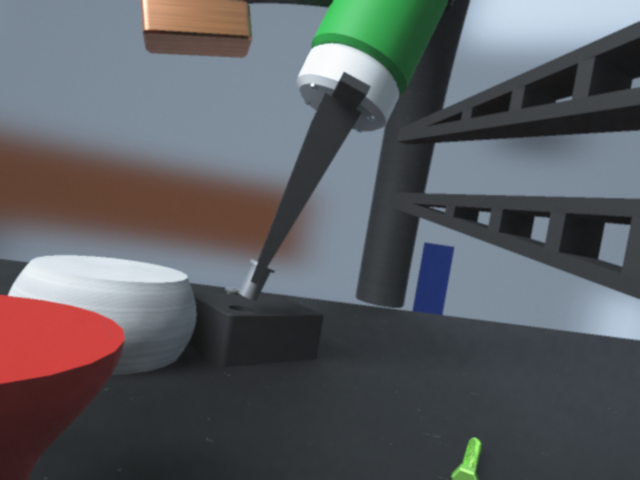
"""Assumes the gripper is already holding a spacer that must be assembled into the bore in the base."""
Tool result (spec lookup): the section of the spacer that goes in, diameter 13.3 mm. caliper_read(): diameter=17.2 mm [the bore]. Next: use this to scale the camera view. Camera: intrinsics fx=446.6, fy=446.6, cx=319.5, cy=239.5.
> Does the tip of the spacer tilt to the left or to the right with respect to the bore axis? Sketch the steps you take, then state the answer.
Tip at (247, 296)
10 mm back along its center line: (254, 283)
If it were straight, that would be at (250, 281)
The difference has a component of 4.4 px to the right
At about 1.52 px/mm, that's 4.4 / 1.52 = 2.9 mm
Its top leans asin(2.9 / 10) = 17° that way, so its tip points to the left
Final answer: left

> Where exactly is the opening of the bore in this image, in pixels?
(241, 308)

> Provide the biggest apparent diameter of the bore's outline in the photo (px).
26

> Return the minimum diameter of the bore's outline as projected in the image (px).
5

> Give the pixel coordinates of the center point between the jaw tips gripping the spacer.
(253, 281)

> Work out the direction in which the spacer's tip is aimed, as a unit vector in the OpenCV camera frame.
[-0.44, 0.90, -0.05]

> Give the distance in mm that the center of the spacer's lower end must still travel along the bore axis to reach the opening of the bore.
9.0 mm

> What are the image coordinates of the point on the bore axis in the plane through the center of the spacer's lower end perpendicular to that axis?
(243, 295)

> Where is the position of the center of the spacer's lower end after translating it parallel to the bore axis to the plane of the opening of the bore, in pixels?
(245, 310)
